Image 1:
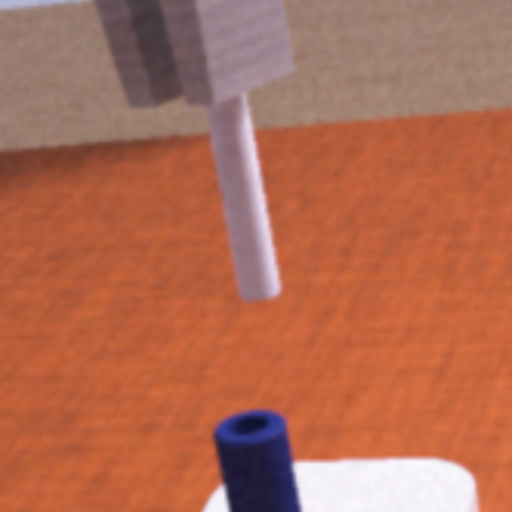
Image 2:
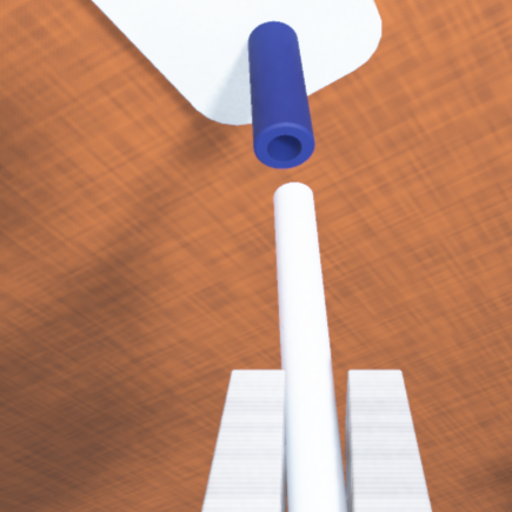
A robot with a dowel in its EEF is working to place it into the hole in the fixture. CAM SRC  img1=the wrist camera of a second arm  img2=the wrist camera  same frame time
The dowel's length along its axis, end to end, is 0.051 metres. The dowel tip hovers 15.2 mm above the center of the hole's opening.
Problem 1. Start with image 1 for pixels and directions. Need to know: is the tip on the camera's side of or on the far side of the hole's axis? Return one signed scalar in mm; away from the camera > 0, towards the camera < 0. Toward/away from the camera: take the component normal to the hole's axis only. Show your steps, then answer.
Image 1: tip at (260, 295), hole at (248, 425)
Image 2: tip at (293, 195), hole at (284, 148)
Let g be the gap along the axis, d the offset away from image 1's camera, and s the offset to the right in image 1
s ≈ 4.3 mm
In image 1 it looks 15.2 mm out along the axis: 0.91 g + 0.42 d = 15.2
In image 2 it looks 6.0 mm out along the axis: 0.67 g - 0.51 d - 0.54 s = 6.0
Solving: g = 15.1 mm, d = 3.5 mm
=> 3.5
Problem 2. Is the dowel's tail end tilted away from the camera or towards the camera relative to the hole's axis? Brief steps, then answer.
Tip at (260, 295)
20 mm back along its center line: (232, 138)
If it were straight, that would be at (231, 140)
The difference has a component of 1.8 px away from the camera
At about 2.38 px/mm, that's 1.8 / 2.38 = 0.8 mm
Its tail end leans asin(0.8 / 20) = 2° that way, so its tip points towards the camera
=> away
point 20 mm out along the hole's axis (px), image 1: (220, 275)
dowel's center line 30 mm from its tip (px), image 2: (311, 429)
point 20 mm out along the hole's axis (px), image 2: (296, 255)
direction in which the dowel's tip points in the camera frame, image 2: [-0.08, -0.58, 0.81]
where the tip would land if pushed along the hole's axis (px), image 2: (284, 119)
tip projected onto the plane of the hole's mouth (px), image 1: (281, 407)
